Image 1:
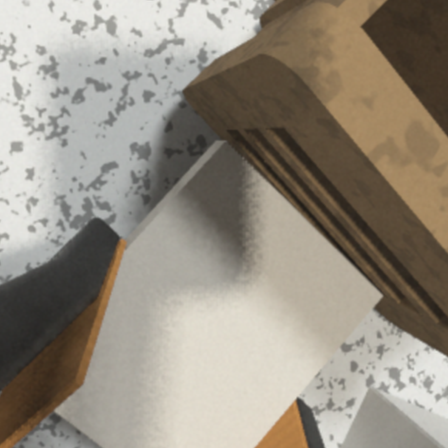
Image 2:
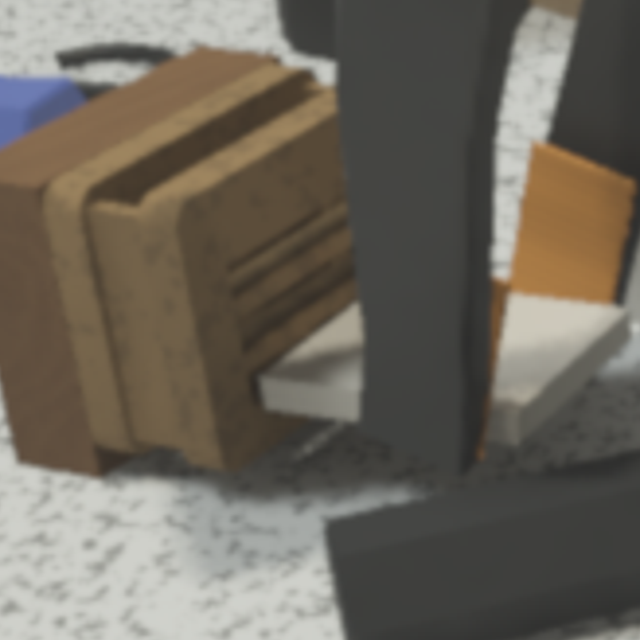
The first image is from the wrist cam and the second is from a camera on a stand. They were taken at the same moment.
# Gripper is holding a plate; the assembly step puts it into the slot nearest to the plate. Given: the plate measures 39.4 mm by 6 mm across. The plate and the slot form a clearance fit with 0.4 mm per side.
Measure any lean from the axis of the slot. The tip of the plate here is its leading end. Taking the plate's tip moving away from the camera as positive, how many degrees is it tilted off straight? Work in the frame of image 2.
-3°
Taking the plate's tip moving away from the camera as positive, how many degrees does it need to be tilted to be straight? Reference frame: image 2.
3°
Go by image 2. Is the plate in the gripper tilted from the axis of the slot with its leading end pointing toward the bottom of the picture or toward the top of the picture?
Down
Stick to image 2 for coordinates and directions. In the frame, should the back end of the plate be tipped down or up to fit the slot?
down
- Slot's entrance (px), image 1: (307, 214)
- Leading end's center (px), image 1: (301, 218)
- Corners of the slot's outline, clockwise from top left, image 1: (225, 130), (237, 129), (387, 298), (367, 287)
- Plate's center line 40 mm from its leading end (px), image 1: (143, 397)
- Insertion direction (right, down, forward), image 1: [0.71, -0.70, 0.10]
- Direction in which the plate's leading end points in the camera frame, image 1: [0.67, -0.74, 0.09]
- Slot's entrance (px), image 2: (323, 339)
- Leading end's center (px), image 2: (328, 341)
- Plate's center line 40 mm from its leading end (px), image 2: (528, 368)
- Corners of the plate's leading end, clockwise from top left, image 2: (258, 376), (387, 279), (392, 308), (264, 408)
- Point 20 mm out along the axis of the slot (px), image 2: (418, 355)
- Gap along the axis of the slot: 1.3 mm
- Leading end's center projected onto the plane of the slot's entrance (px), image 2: (322, 340)
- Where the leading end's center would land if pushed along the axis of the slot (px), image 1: (306, 213)
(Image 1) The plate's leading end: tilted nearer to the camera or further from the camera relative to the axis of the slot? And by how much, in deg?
Nearer, 1 degree
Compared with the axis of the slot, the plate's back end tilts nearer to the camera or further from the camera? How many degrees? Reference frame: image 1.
Further, 1 degree
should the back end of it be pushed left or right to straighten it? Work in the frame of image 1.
left
